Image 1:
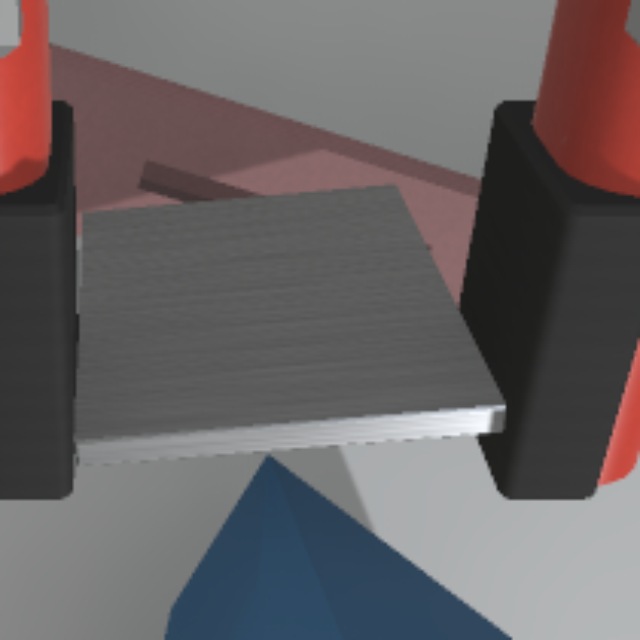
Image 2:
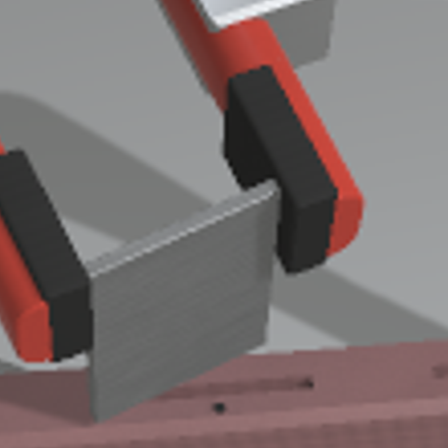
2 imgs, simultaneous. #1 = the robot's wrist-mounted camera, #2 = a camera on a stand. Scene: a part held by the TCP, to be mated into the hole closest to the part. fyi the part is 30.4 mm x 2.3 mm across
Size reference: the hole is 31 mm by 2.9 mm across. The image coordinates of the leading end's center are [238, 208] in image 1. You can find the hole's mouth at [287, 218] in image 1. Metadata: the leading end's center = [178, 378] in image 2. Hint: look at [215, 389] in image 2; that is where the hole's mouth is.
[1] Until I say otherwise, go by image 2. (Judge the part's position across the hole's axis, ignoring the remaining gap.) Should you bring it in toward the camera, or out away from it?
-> Out away from it
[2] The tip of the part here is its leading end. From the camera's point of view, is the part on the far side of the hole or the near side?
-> The near side
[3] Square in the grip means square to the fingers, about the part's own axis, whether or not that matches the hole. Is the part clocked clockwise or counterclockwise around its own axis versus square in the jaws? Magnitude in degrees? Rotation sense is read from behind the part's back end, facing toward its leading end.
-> Counterclockwise, 5 degrees
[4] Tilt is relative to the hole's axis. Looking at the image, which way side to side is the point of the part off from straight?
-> Left
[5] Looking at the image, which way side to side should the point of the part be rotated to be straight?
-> Right
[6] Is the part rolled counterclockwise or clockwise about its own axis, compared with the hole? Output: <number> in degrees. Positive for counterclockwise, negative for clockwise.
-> 23
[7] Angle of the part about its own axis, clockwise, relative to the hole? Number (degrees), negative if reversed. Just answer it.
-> -23
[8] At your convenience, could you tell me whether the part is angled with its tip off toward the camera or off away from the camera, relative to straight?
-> Away
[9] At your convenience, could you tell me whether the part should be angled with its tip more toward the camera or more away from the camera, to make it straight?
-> Toward
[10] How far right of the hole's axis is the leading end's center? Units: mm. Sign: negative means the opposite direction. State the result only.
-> -5.8
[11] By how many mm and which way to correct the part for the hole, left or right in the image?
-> 5.8 mm right
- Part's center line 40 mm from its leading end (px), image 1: [286, 428]
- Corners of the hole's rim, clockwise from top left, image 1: [146, 159], [432, 246], [422, 273], [137, 188]
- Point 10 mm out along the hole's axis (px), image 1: [311, 231]
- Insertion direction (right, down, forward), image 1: [-0.10, -0.33, 0.94]
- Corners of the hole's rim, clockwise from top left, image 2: [116, 391], [310, 375], [313, 388], [118, 404]
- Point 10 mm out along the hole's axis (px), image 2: [215, 342]
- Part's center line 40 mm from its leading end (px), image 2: [182, 232]
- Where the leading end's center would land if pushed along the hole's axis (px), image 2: [179, 393]
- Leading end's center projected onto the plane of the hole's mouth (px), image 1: [232, 204]
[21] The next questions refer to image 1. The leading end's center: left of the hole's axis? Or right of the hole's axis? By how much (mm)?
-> Left, 5.7 mm
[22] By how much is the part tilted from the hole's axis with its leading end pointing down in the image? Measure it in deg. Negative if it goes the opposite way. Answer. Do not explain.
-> -16
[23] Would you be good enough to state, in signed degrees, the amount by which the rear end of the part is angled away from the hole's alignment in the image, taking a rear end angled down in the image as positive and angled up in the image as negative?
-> +16°
